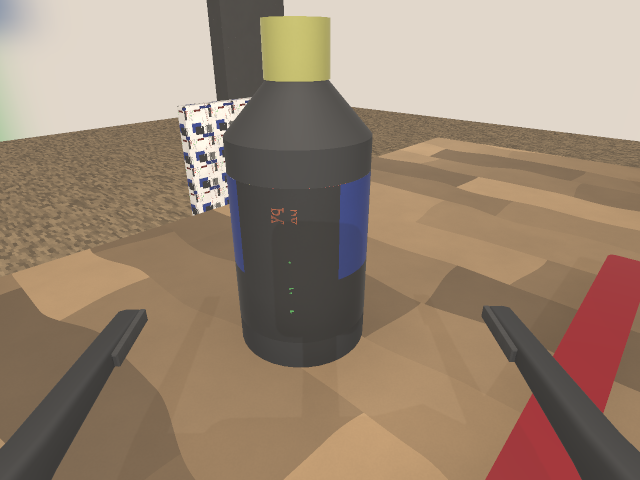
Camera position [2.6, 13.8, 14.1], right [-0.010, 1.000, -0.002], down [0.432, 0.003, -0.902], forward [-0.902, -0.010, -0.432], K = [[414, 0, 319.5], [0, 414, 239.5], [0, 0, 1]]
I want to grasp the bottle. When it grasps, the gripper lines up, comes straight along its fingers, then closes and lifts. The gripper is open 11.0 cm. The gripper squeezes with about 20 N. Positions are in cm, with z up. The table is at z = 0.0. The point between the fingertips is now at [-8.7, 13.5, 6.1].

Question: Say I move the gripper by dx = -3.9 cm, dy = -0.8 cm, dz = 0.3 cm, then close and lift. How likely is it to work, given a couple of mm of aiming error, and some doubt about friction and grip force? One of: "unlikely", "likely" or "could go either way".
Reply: unlikely

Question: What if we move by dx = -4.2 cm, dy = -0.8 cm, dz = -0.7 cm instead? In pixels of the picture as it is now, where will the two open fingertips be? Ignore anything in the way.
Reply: [168, 268] and [426, 265]

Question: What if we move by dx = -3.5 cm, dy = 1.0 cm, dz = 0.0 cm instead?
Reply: [204, 263] and [476, 261]
